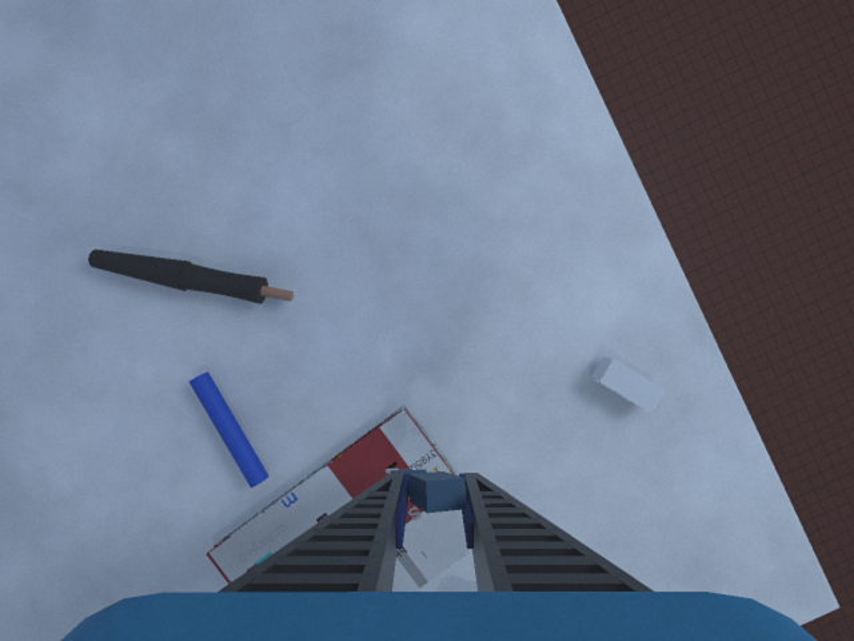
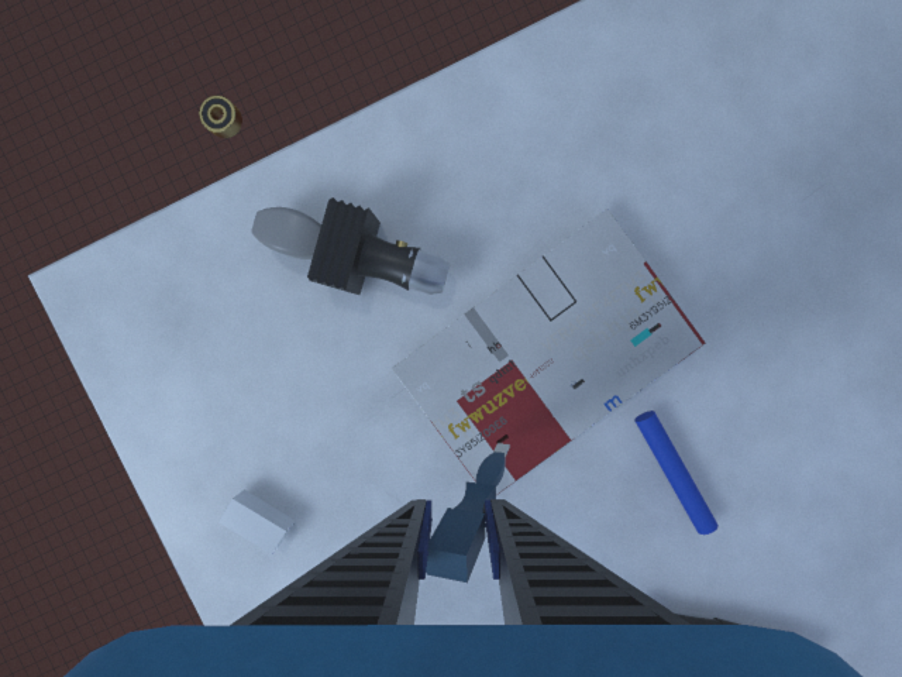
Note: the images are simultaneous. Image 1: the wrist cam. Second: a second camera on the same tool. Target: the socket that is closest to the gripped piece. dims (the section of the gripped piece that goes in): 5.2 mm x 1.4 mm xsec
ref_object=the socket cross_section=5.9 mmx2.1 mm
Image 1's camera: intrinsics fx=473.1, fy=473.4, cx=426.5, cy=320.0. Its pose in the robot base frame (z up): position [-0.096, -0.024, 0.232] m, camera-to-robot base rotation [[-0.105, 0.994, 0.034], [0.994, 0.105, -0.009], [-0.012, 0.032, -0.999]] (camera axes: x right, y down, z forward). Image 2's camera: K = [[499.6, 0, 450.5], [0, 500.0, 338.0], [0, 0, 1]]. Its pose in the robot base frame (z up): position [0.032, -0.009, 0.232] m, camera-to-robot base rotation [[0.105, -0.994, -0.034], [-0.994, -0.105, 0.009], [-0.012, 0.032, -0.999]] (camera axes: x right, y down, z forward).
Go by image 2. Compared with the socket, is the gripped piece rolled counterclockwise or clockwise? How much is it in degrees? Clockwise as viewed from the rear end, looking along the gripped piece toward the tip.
Hard to tell from this view: somewhere between 57° clockwise and 29° clockwise. I'd look again from closer, or from another side.
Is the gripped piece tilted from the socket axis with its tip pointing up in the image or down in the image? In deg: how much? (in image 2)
13° up
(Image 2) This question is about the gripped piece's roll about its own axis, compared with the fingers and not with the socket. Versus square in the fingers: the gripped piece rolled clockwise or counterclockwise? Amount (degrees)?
Can't tell exactly from this view: probably between 6° clockwise and 23° counterclockwise. A closer look or another angle would help.
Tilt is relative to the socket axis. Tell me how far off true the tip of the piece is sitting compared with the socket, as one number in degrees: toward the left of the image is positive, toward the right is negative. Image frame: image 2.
-18°
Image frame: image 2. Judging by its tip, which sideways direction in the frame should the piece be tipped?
Left
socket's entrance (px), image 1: (392, 466)
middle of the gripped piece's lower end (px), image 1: (391, 470)
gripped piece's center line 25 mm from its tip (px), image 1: (404, 476)
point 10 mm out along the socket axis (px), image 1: (390, 473)
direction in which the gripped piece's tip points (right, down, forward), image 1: [-0.29, 0.20, 0.94]
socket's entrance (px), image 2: (502, 439)
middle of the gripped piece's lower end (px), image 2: (503, 445)
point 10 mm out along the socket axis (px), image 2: (504, 445)
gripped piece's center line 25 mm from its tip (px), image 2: (489, 474)
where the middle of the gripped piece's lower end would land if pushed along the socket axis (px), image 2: (502, 441)
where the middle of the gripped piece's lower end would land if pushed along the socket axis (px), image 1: (392, 464)
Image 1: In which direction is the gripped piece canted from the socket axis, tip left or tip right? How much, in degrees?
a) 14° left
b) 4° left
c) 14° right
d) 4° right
a
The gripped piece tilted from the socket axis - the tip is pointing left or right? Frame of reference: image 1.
left
